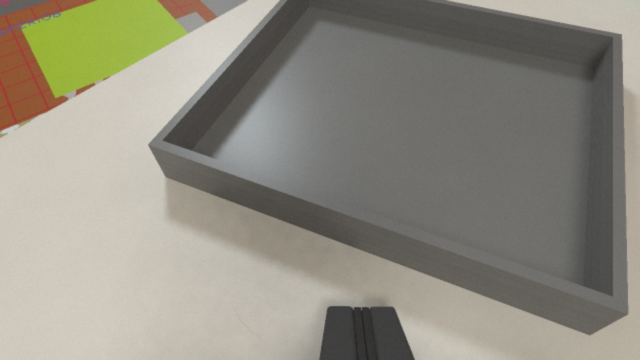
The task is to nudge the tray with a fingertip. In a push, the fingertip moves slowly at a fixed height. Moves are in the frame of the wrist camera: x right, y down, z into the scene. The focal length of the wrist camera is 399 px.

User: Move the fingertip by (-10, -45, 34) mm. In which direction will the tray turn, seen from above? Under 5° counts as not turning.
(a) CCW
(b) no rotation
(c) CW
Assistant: c
